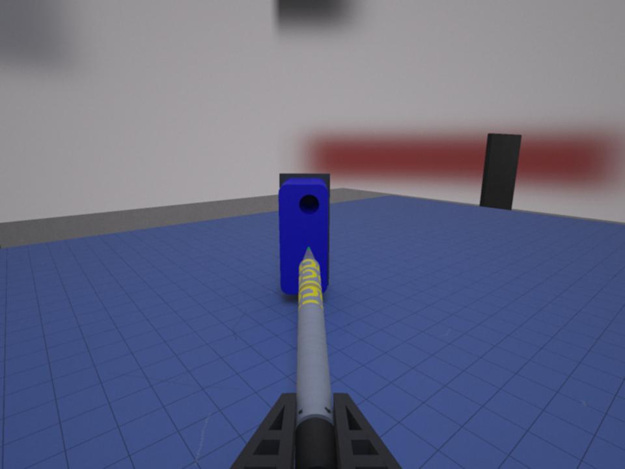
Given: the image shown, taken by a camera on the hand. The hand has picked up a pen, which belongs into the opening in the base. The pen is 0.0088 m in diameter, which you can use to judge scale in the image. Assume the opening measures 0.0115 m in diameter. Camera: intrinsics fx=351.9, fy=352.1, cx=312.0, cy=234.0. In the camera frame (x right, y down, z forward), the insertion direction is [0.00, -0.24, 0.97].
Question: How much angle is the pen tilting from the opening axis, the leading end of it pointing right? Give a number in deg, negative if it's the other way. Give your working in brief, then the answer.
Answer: Leading end at x=308, y=247
50 mm back along its center line: x=310, y=304
If it were straight, that would be at x=307, y=287
The difference has a component of 3.5 px right
At about 2.79 px/mm, that's 3.5 / 2.79 = 1.3 mm
Its rear end leans asin(1.3 / 50) = 1° that way, so its leading end points left
Answer: -1
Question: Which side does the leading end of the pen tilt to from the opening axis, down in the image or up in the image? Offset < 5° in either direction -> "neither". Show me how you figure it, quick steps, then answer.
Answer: Leading end at x=308, y=247
50 mm back along its center line: x=310, y=304
If it were straight, that would be at x=307, y=287
The difference has a component of 18.0 px down in the image
At about 2.6 px/mm, that's 18.0 / 2.6 = 6.9 mm
Its rear end leans asin(6.9 / 50) = 8° that way, so its leading end points up in the image
Answer: up
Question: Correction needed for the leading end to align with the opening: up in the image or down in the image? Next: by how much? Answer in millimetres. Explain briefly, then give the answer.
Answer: Leading end at x=308, y=247, opening at x=309, y=204
Gap along the axis ≈ 32.6 mm
Pushed straight in, it lands at x=309, y=232
Its miss has a component of 27.6 px down in the image
Scale that way ≈ 1.7 px/mm
Offset = 27.6 / 1.7 = 16.2 mm
Answer: up, 16.2 mm
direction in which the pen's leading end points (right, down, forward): [-0.02, -0.37, 0.93]
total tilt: 8°
